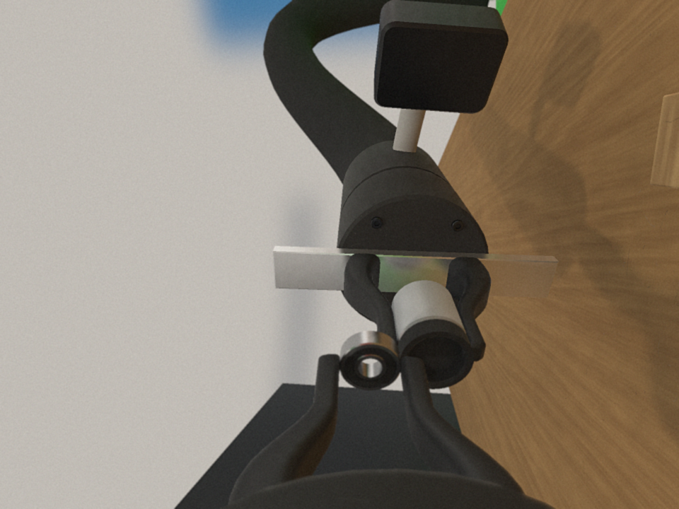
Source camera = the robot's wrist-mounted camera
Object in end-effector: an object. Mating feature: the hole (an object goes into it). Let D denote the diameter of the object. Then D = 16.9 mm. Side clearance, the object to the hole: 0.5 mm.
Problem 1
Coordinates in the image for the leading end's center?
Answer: [369, 354]
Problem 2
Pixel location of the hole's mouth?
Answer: [436, 361]
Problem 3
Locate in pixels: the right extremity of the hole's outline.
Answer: [465, 357]
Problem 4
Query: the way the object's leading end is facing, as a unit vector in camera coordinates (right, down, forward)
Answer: [0.02, -0.45, 0.89]
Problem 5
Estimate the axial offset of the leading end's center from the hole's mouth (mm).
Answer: 8 mm
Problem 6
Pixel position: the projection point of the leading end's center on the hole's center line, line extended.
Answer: [441, 379]
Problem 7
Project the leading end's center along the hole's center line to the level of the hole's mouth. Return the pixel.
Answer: [368, 338]
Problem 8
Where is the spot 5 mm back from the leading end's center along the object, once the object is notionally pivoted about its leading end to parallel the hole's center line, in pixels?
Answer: [370, 366]
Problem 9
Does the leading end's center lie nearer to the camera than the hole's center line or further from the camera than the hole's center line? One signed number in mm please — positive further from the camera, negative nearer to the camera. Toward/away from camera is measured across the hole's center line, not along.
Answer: -13
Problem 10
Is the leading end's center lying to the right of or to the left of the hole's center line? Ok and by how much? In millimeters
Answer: Left, 19 mm
